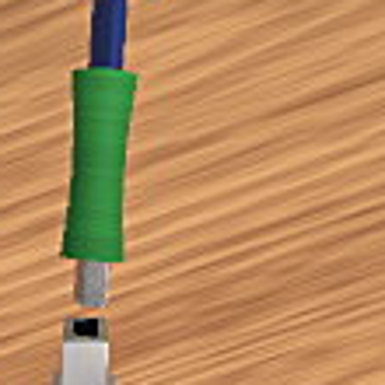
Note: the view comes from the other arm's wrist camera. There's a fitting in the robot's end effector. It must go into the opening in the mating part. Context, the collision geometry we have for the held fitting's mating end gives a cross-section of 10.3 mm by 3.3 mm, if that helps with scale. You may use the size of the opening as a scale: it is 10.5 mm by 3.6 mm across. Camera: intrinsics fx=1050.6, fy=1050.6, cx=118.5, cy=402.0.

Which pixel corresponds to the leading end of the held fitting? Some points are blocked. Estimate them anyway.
x=88, y=303

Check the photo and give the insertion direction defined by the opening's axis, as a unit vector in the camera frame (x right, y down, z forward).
[-0.03, 0.95, 0.32]

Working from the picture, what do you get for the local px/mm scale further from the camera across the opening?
1.8

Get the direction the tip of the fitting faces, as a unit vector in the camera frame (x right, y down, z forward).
[-0.08, 0.98, 0.19]

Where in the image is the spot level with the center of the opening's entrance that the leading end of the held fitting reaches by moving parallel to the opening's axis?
x=88, y=321

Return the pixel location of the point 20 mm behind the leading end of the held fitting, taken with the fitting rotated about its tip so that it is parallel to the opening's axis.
x=92, y=159

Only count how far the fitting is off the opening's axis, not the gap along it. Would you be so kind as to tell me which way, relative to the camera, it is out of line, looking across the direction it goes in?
Away from the camera

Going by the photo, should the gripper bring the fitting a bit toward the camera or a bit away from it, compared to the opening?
A bit toward the camera, 3.7 mm.

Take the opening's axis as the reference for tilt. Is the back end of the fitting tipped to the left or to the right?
right

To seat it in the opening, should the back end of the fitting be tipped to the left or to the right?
left

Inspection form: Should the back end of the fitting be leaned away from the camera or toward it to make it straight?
The back end should be leaned 7° toward the camera.
